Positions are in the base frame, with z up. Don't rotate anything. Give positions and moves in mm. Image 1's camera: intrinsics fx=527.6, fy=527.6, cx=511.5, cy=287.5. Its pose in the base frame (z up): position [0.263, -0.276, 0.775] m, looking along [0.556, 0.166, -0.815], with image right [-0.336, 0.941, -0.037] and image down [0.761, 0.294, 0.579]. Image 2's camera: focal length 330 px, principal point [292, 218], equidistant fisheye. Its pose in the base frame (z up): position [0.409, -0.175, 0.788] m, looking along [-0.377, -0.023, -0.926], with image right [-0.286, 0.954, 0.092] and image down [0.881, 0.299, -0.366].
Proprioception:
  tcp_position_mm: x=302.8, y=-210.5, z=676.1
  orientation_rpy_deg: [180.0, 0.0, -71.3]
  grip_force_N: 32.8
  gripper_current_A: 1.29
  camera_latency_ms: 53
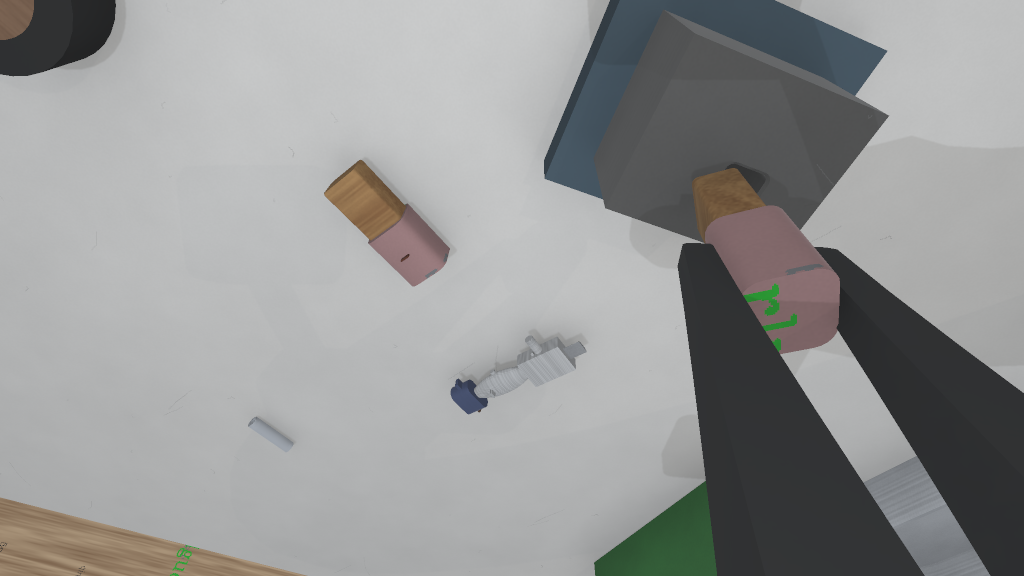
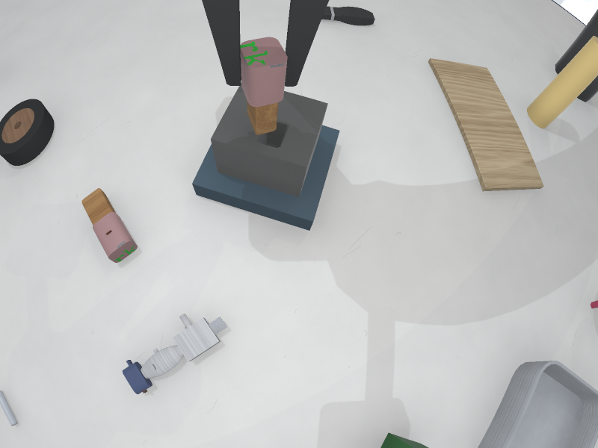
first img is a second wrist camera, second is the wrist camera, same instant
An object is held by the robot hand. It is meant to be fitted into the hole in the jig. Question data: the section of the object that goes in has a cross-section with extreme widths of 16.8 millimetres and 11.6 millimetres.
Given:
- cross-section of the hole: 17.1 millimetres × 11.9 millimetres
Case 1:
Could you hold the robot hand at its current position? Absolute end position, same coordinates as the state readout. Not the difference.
x=302.8, y=-210.5, z=676.1
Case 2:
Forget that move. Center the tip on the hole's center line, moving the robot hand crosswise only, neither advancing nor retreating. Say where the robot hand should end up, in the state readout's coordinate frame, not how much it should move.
x=302.9, y=-203.4, z=676.1
